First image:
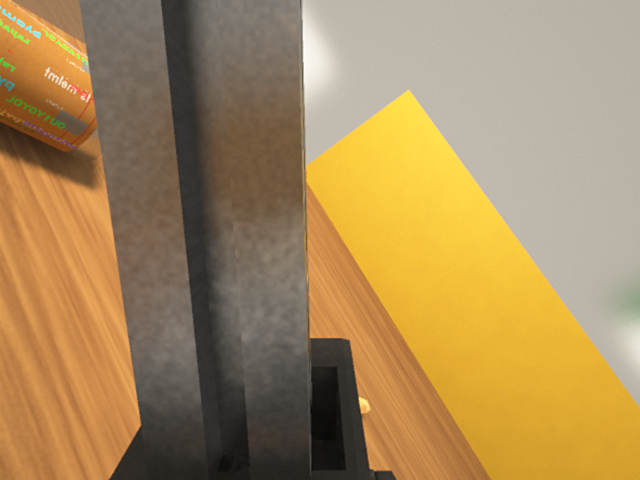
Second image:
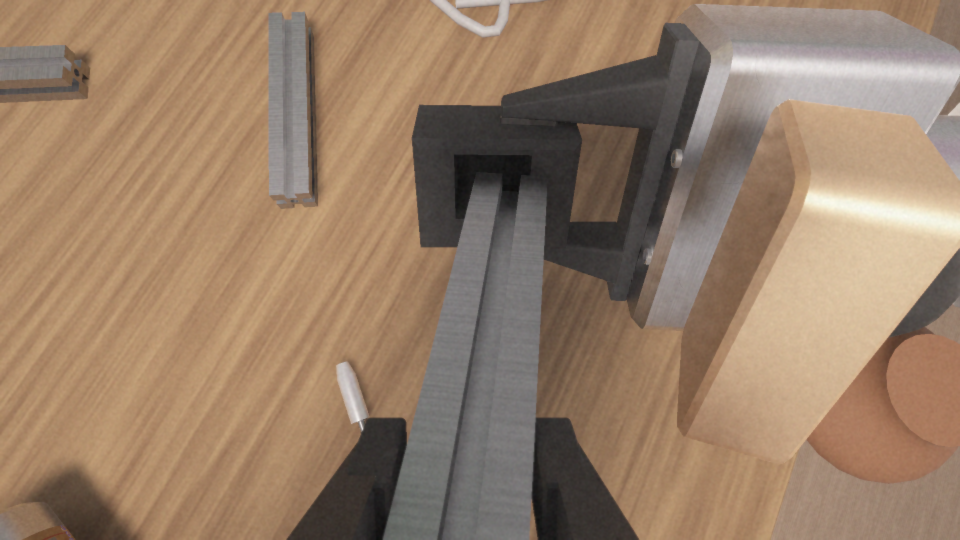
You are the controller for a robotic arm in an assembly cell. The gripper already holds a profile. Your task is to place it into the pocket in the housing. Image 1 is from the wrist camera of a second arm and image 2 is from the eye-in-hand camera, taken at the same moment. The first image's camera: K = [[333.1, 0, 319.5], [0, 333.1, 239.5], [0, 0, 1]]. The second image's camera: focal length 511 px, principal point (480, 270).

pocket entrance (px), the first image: (278, 409)
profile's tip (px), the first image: (246, 430)
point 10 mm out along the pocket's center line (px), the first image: (275, 361)
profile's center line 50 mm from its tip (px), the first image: (222, 84)
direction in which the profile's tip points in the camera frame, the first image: [0.02, 0.98, 0.21]
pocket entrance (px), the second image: (492, 188)
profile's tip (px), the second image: (510, 204)
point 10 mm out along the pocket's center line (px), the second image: (492, 207)
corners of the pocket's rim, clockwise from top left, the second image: (453, 154), (532, 155), (526, 219), (455, 219)
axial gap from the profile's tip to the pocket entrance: 1.5 mm
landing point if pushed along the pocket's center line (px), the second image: (510, 201)
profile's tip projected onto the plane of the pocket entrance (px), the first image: (247, 438)
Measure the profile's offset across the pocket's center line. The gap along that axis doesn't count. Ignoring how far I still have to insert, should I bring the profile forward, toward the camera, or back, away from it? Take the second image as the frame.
I should bring it forward.
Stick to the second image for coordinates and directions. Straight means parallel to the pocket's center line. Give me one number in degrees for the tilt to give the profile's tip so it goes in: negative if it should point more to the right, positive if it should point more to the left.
+7°
